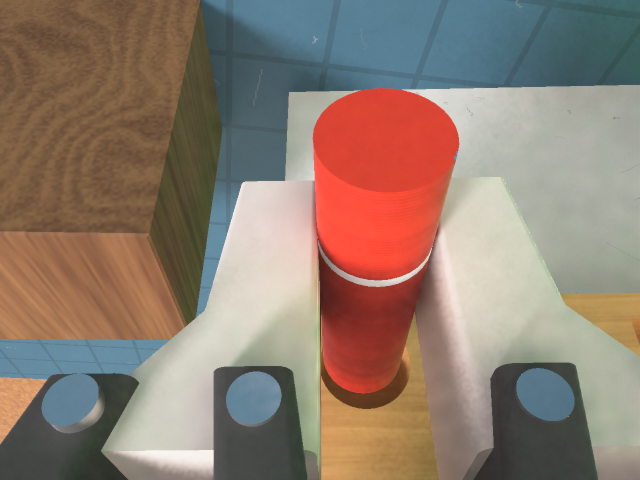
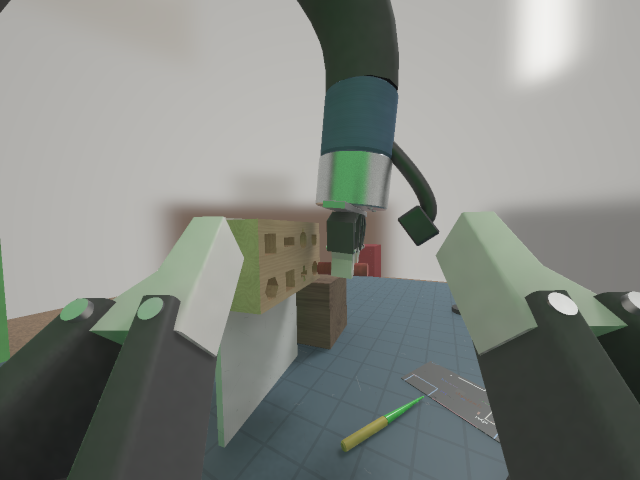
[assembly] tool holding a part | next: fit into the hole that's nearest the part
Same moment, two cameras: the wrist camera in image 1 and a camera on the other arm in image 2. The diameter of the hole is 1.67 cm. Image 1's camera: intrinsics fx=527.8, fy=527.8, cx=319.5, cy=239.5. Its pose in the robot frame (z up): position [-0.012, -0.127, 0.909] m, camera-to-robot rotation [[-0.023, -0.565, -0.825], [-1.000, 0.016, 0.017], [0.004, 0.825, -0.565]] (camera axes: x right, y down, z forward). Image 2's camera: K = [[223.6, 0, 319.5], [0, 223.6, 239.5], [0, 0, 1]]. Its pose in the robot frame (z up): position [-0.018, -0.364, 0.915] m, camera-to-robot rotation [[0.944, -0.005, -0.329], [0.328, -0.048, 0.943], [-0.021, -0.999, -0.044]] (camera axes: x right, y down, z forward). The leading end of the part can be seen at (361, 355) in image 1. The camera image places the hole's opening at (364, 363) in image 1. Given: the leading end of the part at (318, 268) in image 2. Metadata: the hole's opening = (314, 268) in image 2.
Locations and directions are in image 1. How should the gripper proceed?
It's lined up and straight, so guide it straight in.

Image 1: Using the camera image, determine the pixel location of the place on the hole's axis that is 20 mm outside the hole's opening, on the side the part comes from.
(370, 314)

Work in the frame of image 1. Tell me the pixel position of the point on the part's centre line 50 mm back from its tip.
(383, 158)

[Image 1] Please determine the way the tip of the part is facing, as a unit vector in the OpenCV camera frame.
[0.02, 0.57, 0.82]

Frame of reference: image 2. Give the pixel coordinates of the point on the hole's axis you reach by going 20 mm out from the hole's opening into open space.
(332, 269)

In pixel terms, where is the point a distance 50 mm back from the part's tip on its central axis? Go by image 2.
(364, 269)

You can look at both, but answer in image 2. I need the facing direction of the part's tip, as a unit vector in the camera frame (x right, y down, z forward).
[-0.94, 0.01, 0.33]

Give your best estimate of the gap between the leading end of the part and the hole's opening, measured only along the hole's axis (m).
0.0047 m

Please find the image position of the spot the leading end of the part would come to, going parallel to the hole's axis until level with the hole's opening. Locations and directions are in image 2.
(314, 267)

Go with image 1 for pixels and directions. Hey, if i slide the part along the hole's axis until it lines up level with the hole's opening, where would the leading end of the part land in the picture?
(360, 365)
